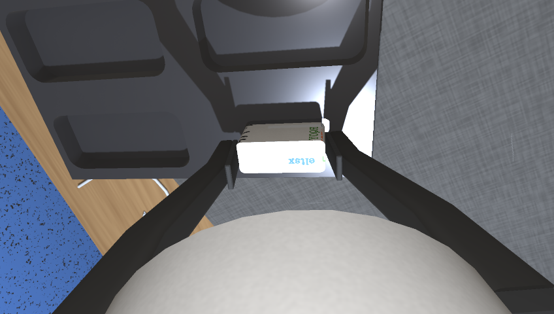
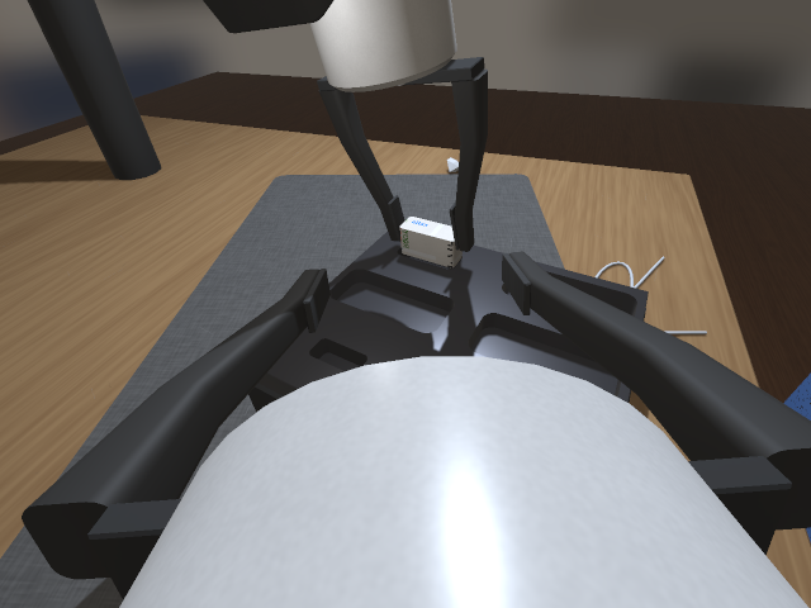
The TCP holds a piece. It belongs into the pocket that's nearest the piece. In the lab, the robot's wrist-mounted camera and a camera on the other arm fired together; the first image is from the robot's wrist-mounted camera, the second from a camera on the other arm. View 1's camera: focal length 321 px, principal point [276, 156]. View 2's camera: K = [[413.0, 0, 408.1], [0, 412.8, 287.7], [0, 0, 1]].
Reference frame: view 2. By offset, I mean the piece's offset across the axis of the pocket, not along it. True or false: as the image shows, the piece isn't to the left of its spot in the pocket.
True
